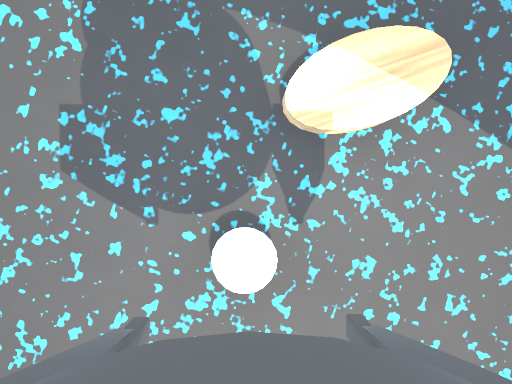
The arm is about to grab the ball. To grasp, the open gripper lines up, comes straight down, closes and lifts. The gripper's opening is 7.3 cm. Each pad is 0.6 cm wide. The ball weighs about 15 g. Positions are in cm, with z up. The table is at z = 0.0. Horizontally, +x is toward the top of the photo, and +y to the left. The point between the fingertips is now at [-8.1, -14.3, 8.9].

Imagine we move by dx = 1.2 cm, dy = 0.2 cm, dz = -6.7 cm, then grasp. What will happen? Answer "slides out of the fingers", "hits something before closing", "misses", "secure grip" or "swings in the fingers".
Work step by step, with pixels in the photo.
Open fingertips: [177, 260] and [311, 259]
Their height above the table: 2.2 cm
Way in: clear.
The fingers overlap it by 1.5 cm from their tips.
Width at the pads: 3.5 cm
Once gripped, the pads press on it about 10° from head-on.
Weight: about 15 g
Center of mass: [244, 259], 0.0 cm horizontally from the middle of where it's gripped
The pads can hold that.
Answer: secure grip

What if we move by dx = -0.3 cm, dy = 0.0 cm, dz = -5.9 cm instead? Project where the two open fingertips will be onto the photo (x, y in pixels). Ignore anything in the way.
[178, 292] and [317, 290]

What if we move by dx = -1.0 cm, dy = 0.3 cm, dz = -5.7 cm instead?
[171, 305] and [311, 304]

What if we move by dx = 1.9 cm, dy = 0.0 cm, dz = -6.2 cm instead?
[179, 250] and [316, 248]

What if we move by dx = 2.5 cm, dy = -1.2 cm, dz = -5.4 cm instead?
[200, 240] and [342, 238]

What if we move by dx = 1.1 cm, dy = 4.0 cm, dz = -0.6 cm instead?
[48, 295] and [238, 293]

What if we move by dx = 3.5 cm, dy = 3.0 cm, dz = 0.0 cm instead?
[68, 233] and [267, 232]
